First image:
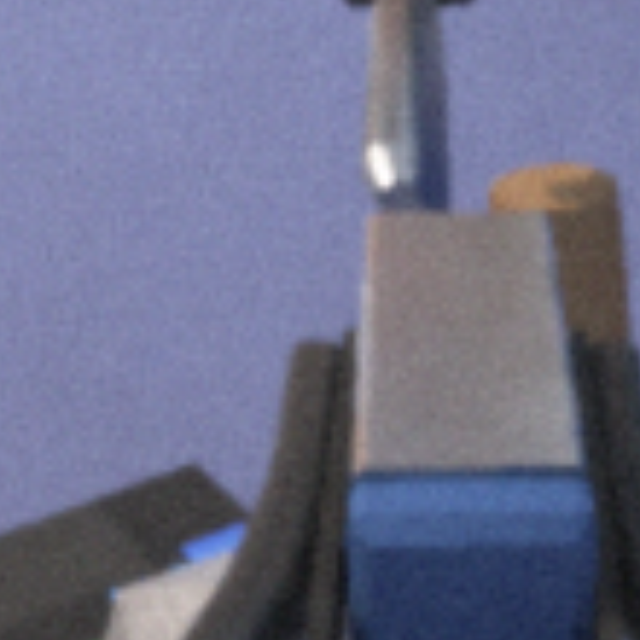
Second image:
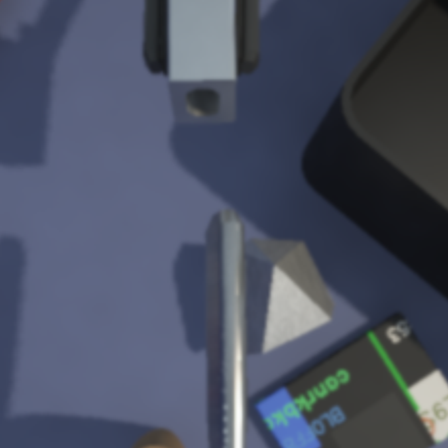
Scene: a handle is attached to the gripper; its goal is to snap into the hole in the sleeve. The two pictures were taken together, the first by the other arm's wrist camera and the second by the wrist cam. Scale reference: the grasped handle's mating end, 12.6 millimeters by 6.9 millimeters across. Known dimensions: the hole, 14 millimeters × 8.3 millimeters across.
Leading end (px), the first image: (405, 213)
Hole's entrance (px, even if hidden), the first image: (458, 323)
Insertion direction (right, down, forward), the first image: [0.03, 0.28, -0.96]
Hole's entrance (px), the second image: (203, 103)
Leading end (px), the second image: (224, 213)
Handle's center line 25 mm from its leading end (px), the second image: (225, 315)
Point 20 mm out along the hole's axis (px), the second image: (203, 181)
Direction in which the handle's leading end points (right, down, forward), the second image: [-0.01, -0.99, 0.13]
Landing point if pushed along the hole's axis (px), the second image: (222, 108)
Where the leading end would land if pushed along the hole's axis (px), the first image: (403, 357)
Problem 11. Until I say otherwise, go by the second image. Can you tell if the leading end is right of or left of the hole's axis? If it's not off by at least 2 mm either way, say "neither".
Right
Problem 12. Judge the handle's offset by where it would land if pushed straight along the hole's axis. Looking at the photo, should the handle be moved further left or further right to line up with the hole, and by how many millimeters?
Further left, 4.8 mm
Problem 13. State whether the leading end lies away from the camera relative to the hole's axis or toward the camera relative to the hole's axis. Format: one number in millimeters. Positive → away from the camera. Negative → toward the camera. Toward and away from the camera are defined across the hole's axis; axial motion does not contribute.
3.2
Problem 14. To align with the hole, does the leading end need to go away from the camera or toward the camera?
Toward
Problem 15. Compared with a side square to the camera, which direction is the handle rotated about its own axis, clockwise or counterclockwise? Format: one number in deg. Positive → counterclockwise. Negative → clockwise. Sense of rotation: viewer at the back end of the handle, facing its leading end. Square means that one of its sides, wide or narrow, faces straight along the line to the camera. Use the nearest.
-28
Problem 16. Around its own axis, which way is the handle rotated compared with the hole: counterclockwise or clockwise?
Clockwise
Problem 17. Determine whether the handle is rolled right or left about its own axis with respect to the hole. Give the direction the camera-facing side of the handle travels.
Right
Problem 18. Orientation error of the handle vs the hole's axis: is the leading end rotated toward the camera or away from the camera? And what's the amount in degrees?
0°
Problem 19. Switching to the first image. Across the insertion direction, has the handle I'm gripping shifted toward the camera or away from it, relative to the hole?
It has shifted away from the camera.
